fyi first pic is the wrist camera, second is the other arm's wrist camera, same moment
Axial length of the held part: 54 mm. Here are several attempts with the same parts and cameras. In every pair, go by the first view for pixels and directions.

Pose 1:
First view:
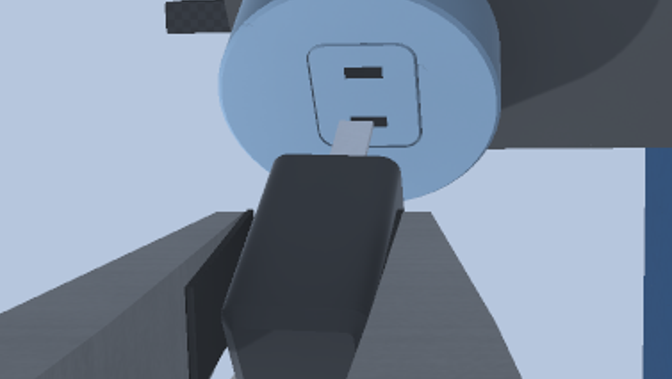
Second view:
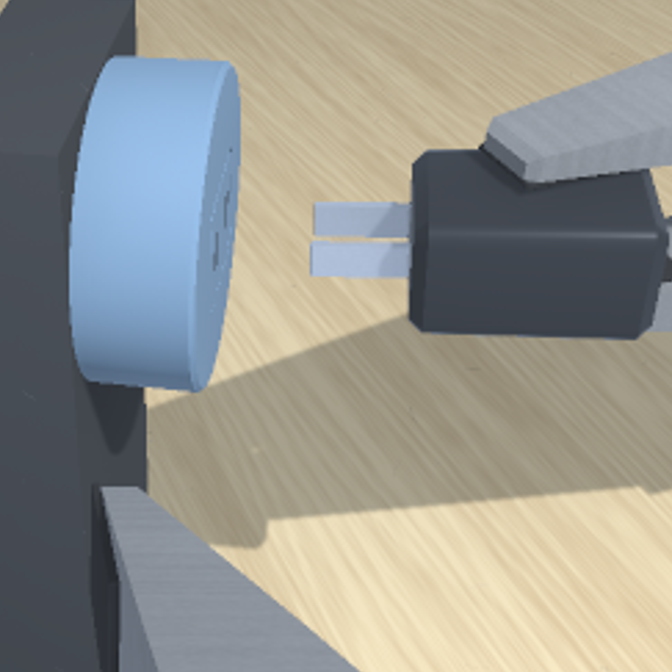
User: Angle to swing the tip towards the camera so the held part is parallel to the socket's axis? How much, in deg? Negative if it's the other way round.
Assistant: +1

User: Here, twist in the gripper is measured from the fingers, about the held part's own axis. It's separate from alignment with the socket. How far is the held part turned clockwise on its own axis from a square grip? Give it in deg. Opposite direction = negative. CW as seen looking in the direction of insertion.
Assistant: -2

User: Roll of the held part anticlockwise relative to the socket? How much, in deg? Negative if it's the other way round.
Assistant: 0

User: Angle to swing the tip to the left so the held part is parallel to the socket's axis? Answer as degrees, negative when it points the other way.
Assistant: +3
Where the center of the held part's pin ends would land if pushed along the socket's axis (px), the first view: (367, 97)
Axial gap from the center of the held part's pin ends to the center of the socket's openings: 16 mm

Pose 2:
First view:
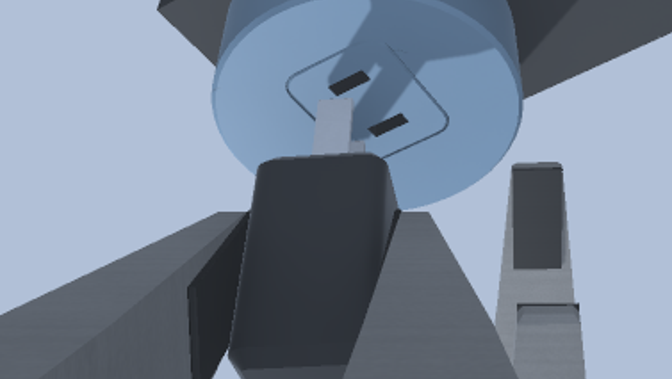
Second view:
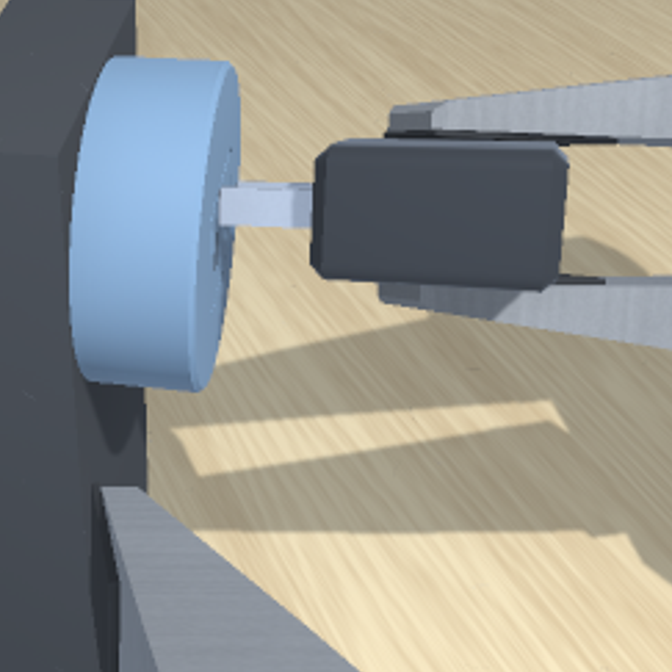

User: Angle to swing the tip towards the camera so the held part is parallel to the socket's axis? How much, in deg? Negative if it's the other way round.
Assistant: -7

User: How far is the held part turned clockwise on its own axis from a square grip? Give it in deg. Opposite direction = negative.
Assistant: -5

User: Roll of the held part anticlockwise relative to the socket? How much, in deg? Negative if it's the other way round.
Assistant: -25

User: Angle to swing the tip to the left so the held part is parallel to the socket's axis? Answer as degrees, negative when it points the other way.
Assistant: +1
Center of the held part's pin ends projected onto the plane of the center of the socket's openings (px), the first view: (343, 118)
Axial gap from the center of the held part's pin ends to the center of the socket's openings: 1 mm

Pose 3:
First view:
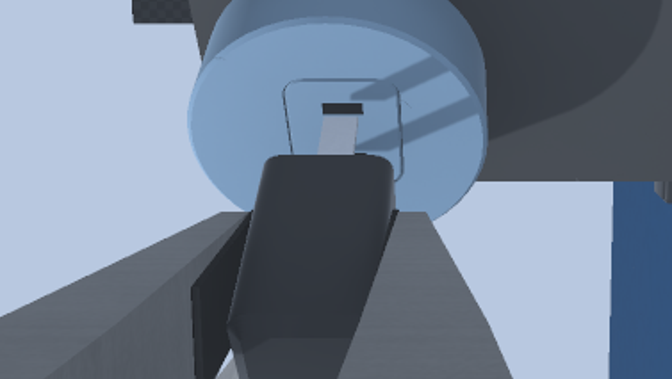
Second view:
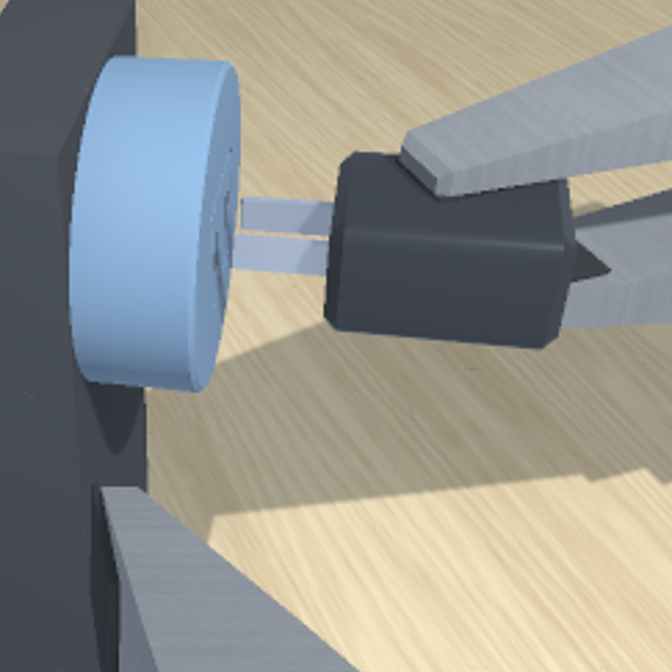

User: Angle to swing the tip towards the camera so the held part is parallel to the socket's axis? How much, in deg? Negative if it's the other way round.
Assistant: 0

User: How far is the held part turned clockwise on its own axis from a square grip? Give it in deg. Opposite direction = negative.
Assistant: 0

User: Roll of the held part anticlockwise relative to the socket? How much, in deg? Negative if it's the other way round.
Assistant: 0

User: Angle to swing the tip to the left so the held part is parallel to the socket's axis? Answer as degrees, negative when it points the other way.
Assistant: 0
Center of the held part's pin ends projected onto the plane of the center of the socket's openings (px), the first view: (345, 134)
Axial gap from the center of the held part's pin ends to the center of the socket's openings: 3 mm

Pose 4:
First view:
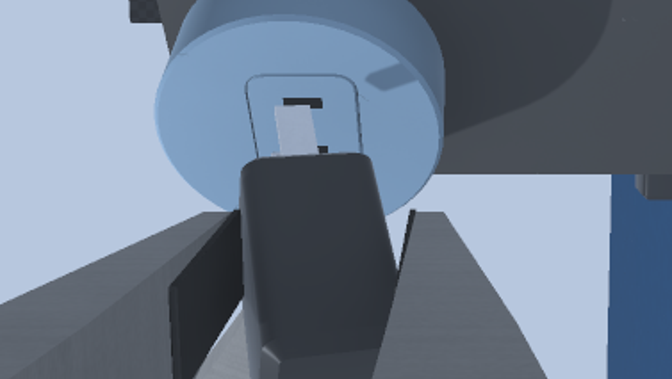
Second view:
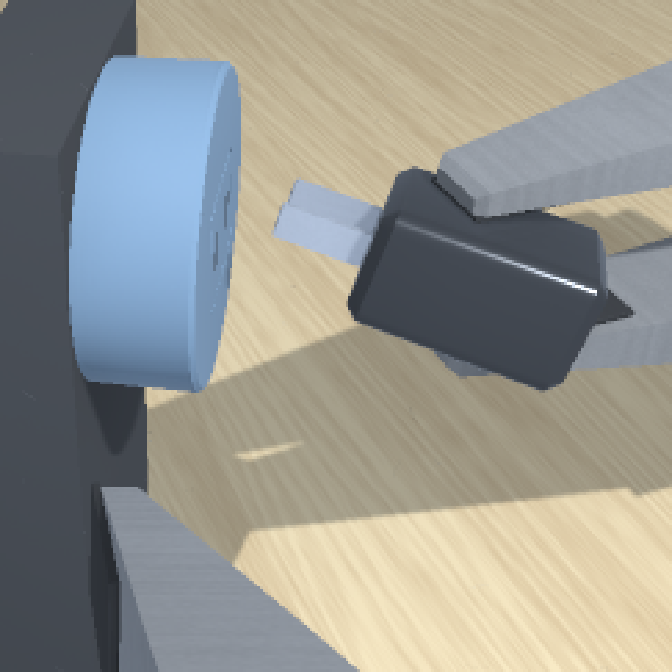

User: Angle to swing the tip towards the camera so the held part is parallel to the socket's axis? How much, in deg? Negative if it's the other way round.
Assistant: -4

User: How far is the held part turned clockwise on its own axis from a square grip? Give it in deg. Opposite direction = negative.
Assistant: +11

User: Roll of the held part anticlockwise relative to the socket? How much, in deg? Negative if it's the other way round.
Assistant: -10

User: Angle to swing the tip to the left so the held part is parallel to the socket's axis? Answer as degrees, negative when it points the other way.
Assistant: -15
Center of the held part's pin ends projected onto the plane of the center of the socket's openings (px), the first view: (296, 96)
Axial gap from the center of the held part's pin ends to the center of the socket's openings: 10 mm

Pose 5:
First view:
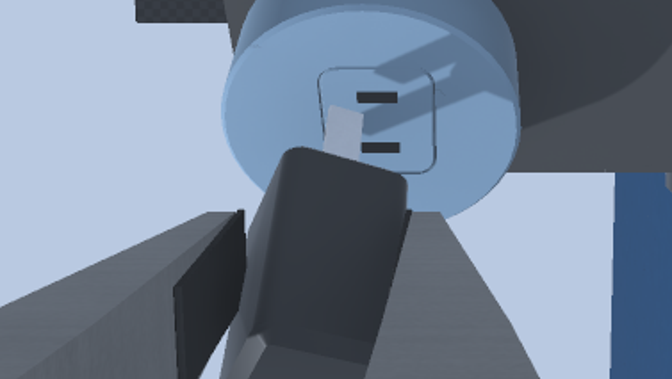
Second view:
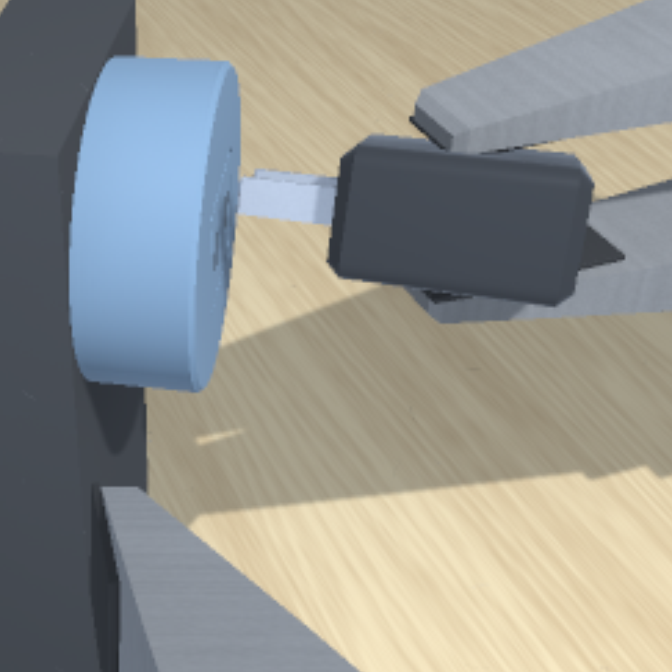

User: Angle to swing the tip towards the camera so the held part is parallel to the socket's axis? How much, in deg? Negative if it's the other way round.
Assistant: -5

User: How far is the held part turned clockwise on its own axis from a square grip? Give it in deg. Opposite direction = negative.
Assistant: +23

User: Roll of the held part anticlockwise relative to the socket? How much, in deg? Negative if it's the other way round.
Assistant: -23

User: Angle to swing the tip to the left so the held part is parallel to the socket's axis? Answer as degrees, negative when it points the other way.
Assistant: -1
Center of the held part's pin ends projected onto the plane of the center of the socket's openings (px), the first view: (337, 118)
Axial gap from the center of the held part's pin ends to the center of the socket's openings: 4 mm
